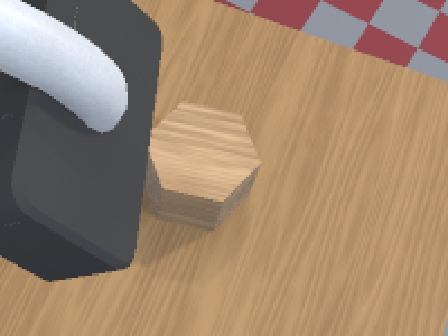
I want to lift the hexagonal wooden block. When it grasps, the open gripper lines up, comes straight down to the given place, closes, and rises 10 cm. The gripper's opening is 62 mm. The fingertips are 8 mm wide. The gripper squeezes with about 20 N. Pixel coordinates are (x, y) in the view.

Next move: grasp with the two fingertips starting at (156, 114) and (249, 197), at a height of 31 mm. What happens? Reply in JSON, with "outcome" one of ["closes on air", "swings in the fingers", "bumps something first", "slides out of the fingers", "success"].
{"outcome": "success"}
